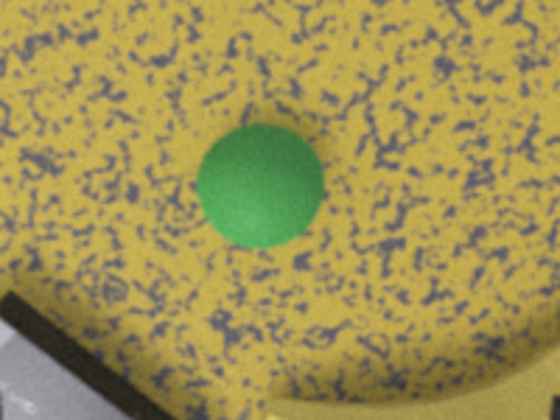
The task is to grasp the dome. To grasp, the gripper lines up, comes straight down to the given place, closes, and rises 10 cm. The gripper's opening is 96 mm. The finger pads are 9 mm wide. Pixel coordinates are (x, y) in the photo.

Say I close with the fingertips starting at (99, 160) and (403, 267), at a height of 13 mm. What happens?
It slips out of the fingers as they lift.
